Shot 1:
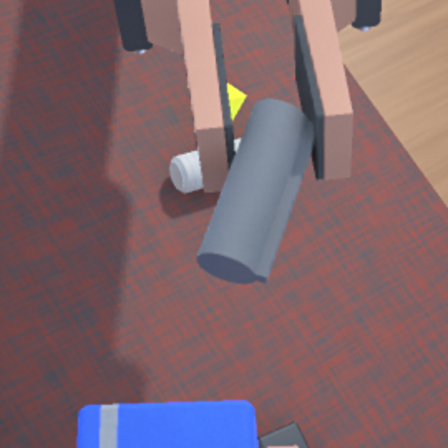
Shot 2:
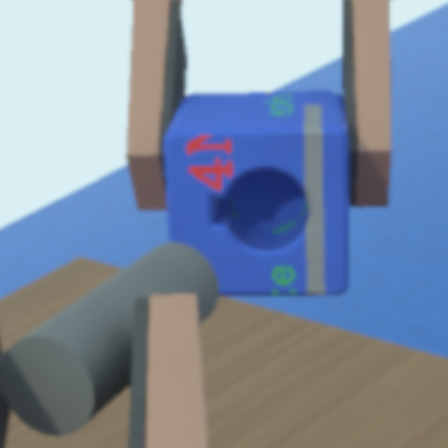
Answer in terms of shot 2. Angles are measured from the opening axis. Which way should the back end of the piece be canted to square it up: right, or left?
It should be canted right.

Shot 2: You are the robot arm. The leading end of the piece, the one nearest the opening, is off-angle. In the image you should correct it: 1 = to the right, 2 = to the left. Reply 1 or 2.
2

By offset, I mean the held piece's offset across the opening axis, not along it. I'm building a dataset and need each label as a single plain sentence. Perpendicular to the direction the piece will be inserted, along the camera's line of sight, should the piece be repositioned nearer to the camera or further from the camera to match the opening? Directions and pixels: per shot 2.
It should be repositioned nearer to the camera.

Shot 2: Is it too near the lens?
No

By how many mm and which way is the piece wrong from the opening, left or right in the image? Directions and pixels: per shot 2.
11 mm left

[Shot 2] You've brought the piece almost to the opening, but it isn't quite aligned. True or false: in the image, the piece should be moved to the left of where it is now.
False

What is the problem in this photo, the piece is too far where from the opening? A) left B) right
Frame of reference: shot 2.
A

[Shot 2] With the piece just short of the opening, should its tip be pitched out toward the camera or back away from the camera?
Back away from the camera

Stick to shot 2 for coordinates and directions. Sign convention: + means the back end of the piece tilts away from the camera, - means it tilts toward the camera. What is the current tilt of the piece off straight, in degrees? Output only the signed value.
+4

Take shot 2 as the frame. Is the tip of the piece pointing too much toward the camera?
Yes
